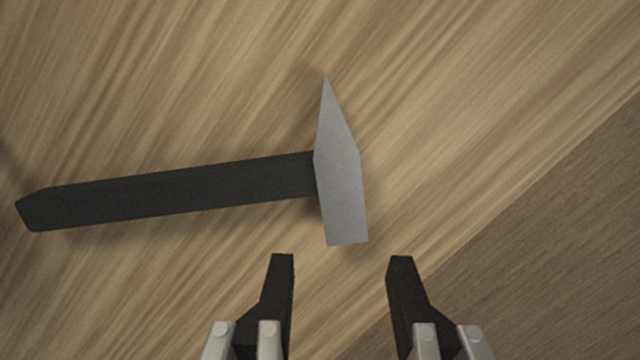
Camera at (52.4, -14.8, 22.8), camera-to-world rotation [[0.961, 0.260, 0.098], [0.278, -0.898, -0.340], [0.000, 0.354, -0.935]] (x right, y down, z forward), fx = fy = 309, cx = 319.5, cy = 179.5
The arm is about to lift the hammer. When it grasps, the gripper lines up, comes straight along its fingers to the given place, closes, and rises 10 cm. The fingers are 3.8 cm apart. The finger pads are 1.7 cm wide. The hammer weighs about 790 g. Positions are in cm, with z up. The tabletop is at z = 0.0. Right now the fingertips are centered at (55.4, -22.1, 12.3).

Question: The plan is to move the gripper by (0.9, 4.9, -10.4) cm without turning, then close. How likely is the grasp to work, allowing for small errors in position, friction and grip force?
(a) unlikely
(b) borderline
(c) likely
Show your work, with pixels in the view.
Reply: Open fingertips: (337, 115) and (394, 116)
Their height above the table: 1.9 cm
Way in: a finger hits the hammer at (325, 138).
Answer: a

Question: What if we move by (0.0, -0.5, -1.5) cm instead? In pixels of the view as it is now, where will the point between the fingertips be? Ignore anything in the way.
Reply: (335, 256)

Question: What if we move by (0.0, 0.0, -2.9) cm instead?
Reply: (337, 231)

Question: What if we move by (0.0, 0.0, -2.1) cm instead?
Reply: (338, 239)

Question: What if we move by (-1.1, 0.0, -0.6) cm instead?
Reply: (315, 252)

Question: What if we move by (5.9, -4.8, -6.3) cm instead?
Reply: (397, 286)

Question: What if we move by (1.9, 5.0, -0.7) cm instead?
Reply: (427, 161)

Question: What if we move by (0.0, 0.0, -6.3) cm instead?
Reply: (334, 201)

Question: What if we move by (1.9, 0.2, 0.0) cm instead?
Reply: (385, 274)
